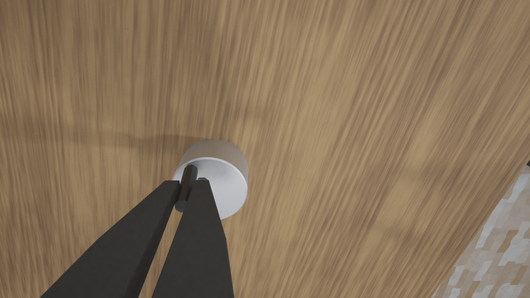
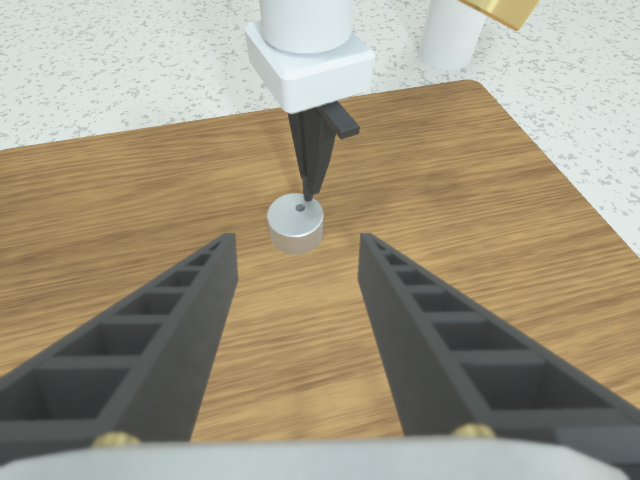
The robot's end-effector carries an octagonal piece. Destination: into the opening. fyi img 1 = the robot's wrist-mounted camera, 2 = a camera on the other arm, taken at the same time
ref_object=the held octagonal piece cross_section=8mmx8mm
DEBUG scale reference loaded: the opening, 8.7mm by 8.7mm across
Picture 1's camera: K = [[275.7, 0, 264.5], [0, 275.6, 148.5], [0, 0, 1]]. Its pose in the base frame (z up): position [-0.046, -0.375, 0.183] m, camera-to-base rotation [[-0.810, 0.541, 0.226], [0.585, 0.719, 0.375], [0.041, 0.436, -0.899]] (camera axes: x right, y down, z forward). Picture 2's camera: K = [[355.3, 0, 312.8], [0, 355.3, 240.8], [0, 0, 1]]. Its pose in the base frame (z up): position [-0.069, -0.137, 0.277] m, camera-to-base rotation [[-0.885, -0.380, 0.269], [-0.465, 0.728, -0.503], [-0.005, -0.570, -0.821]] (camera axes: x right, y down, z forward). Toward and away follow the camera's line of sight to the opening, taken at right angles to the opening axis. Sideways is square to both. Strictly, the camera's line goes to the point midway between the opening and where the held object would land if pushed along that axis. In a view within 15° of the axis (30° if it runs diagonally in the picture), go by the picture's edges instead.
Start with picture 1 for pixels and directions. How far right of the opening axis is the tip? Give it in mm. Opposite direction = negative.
-9
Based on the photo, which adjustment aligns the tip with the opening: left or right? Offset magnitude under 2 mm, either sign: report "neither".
Right
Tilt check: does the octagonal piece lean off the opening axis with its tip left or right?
Left
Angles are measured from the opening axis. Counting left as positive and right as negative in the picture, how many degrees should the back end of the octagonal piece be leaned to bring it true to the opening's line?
4.6°
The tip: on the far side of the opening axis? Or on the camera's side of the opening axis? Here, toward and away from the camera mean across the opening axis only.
Camera's side
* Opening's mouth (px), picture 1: (202, 183)
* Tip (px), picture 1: (191, 170)
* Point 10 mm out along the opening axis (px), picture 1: (199, 191)
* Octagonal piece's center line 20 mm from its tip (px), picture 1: (186, 189)
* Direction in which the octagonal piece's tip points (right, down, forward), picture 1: [-0.11, -0.48, 0.87]
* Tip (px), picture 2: (308, 198)
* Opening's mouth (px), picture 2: (300, 207)
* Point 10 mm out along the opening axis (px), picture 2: (299, 200)
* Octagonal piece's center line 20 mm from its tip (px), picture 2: (307, 184)
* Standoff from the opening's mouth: 2 mm
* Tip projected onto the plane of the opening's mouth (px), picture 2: (308, 199)
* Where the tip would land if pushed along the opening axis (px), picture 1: (191, 168)
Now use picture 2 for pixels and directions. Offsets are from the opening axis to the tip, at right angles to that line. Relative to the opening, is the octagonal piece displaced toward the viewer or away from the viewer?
Away from the viewer
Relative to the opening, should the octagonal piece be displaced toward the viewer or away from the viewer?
Toward the viewer
